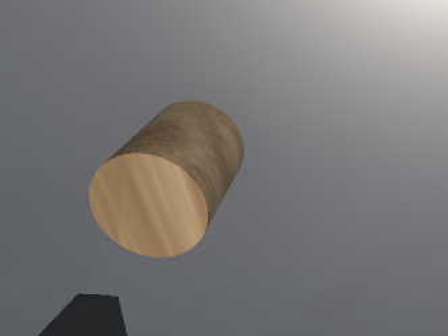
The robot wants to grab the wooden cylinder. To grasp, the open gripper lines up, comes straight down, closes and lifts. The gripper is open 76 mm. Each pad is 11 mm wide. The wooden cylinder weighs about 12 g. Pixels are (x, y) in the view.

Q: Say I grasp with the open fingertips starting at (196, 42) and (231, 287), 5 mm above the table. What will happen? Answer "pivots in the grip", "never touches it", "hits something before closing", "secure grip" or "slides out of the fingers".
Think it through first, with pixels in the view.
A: Way in: clear.
The fingers overlap it by 31 mm from their tips.
Width at the pads: 26 mm
Once gripped, the pads press on it about 5° from head-on.
Weight: about 12 g
Center of mass: (175, 173), 6 mm horizontally from the middle of where it's gripped
The pads can hold that.
Answer: secure grip
